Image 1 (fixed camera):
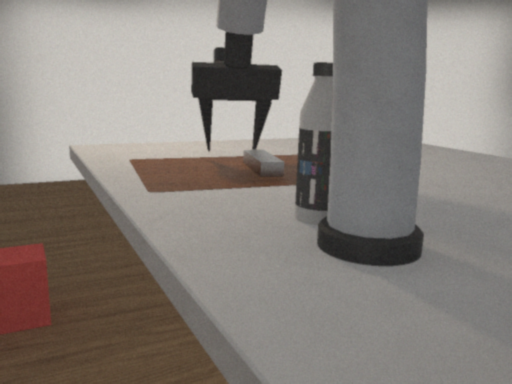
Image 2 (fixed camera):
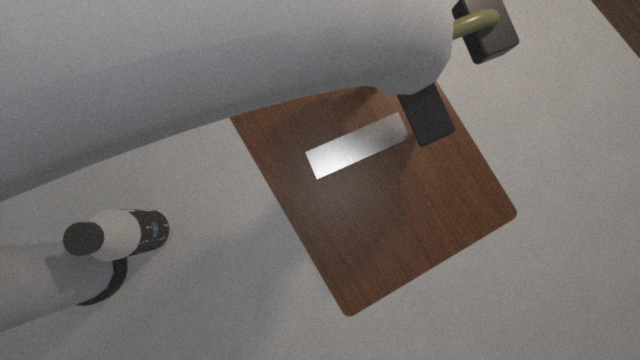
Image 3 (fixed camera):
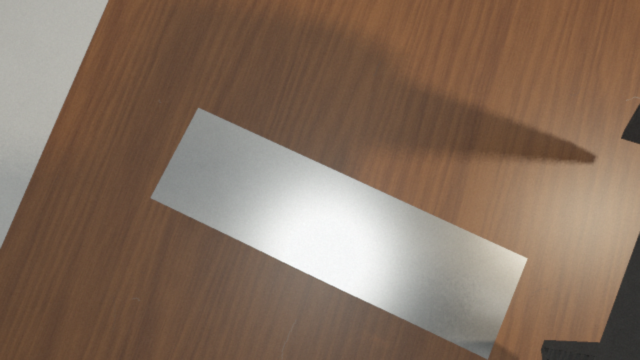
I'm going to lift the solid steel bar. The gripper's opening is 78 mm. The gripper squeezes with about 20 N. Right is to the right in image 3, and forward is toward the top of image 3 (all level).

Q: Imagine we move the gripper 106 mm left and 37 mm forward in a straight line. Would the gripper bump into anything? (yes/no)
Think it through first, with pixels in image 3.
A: Path of the gripper's tip: (603, 243) to (301, 140)
Height above the table: 19 mm to 19 mm
After 16 mm, a finger hits the solid steel bar at (496, 330).
Answer: yes
